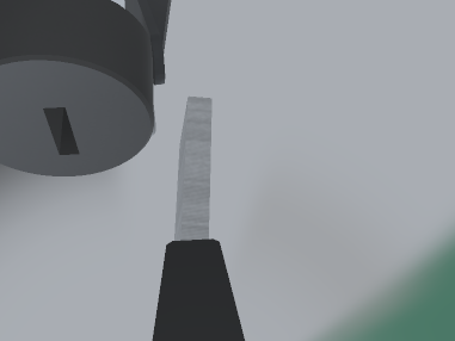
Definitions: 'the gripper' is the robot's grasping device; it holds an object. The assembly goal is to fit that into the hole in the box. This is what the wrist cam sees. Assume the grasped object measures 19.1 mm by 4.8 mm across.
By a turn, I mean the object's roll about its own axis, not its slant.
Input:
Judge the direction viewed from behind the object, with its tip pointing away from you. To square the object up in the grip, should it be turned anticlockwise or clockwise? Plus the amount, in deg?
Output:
7° anticlockwise

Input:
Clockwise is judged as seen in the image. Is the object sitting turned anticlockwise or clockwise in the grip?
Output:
clockwise

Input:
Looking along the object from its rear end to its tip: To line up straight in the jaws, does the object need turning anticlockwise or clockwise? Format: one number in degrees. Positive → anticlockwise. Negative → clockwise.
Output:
7
